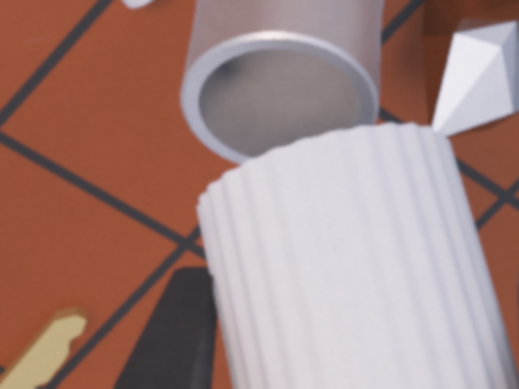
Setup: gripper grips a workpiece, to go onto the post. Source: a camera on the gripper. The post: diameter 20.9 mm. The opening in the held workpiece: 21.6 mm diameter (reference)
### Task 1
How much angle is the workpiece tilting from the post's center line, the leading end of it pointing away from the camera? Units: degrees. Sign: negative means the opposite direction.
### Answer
-22
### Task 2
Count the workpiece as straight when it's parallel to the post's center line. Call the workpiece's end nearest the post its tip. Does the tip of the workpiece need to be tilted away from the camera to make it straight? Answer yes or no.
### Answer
yes
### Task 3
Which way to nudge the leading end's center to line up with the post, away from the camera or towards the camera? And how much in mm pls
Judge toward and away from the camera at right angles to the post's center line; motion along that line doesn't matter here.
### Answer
away, 0.6 mm
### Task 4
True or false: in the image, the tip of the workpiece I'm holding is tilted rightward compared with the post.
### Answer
False
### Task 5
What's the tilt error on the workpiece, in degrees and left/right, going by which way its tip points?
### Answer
18° left
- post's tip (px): (279, 107)
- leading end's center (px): (325, 177)
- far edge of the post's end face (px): (275, 171)
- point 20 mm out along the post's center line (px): (263, 263)
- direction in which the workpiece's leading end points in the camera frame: [-0.26, -0.84, 0.48]
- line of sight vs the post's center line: 46°
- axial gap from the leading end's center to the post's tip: 9.6 mm
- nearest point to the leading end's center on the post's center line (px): (272, 177)
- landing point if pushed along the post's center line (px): (329, 107)
